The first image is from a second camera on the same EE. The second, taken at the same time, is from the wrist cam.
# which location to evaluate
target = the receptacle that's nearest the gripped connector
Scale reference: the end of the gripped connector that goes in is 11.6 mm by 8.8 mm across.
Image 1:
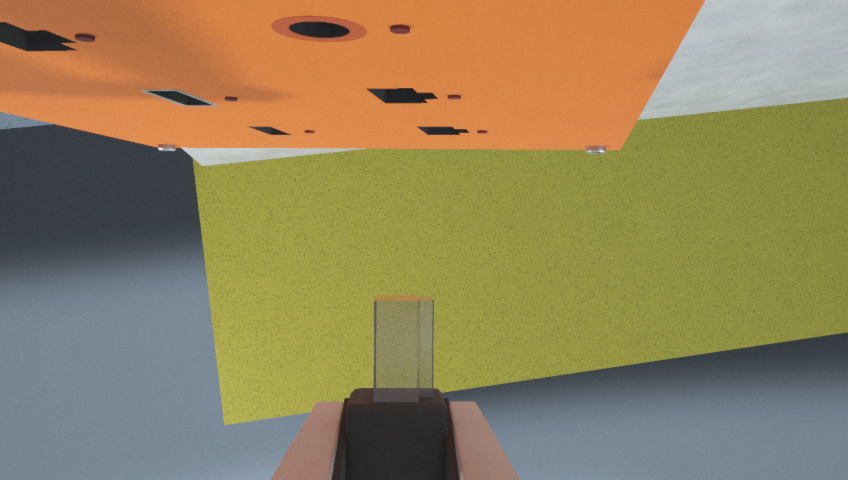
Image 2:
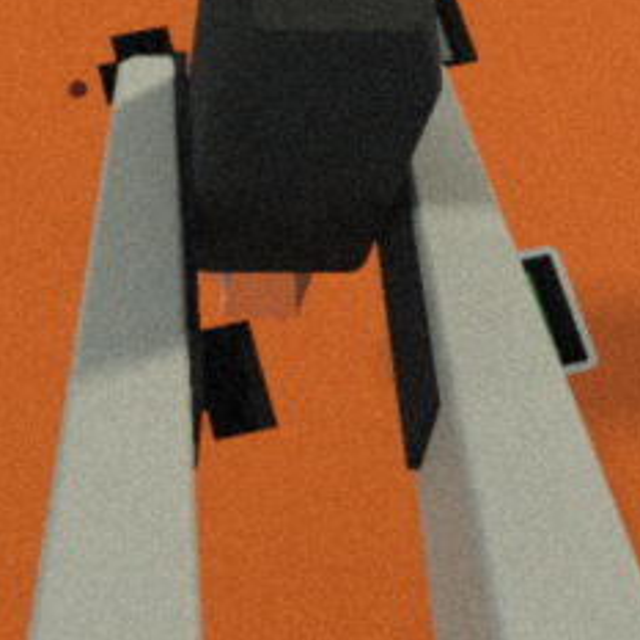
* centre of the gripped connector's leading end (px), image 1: (397, 297)
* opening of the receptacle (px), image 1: (398, 96)
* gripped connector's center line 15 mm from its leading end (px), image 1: (396, 395)
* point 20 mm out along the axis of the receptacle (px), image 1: (394, 230)
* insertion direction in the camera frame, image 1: [0.03, -1.00, -0.01]
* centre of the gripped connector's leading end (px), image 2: (256, 256)
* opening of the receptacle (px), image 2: (231, 379)
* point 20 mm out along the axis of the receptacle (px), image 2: (252, 317)
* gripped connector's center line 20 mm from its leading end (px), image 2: (278, 169)
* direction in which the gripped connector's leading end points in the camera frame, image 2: [0.00, 0.44, 0.90]
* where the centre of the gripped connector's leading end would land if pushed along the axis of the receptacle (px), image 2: (224, 357)
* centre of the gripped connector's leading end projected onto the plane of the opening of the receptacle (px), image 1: (402, 99)

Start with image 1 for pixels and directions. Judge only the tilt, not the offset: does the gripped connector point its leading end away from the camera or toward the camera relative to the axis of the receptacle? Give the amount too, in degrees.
away, 1.0°

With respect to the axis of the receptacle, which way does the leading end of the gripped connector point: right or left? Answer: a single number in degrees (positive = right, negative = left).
-1.2

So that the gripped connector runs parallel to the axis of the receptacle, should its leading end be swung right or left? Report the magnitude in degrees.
right, 1.2°

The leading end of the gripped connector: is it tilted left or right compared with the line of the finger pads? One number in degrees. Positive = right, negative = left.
0.0

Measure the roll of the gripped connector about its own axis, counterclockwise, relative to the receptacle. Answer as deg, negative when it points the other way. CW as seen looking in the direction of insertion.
-12.8

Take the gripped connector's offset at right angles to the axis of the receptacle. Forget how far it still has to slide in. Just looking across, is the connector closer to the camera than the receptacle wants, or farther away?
farther away

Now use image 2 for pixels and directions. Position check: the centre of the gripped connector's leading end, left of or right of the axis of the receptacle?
left

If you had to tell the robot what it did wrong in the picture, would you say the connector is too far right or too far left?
I'd say it's too far left.

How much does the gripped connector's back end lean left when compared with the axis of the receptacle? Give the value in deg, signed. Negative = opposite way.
0.9
